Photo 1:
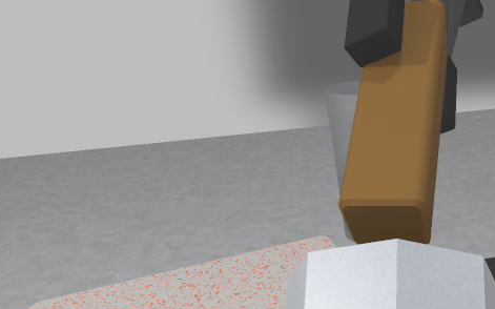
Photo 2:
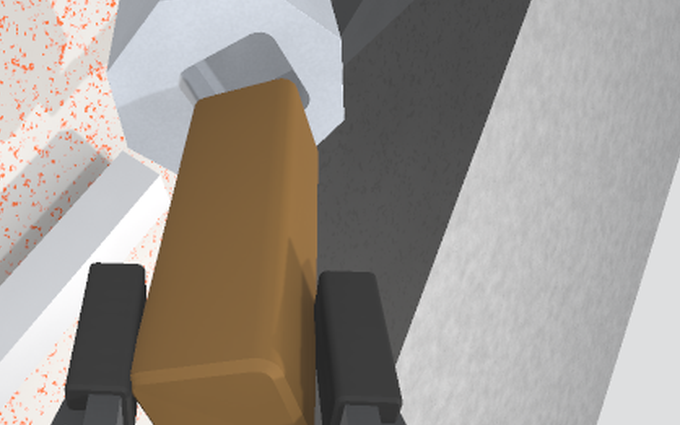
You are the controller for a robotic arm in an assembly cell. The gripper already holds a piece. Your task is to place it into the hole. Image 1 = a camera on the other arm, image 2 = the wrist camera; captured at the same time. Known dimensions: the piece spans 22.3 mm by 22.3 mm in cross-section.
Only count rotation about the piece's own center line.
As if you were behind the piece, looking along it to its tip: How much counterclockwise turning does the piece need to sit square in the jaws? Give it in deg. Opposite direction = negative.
-22
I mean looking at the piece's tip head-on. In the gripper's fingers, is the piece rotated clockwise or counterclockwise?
Clockwise
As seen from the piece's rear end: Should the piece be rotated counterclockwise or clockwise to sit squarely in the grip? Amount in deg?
Clockwise, 22°
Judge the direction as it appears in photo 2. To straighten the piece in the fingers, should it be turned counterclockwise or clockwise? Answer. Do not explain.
Clockwise
